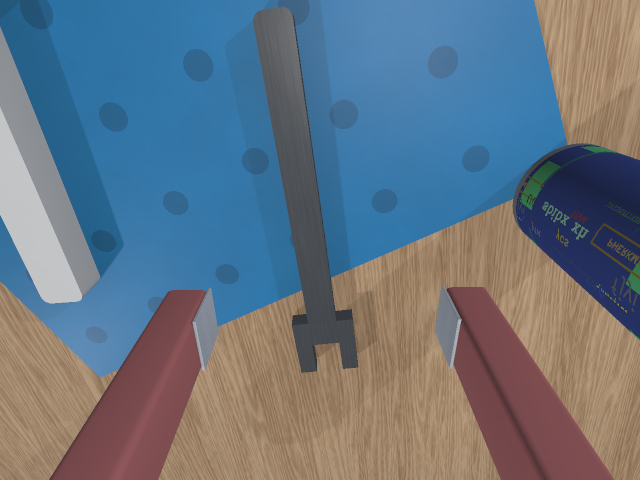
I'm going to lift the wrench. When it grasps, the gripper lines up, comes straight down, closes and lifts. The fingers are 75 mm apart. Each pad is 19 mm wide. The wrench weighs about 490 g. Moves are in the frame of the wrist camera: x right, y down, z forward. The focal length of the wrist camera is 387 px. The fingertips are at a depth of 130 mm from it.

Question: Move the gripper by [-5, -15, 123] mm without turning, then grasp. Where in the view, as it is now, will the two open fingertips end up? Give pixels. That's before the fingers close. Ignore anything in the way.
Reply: [258, 253] and [372, 252]

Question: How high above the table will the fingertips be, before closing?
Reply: 7 mm

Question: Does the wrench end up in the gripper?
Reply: Yes.
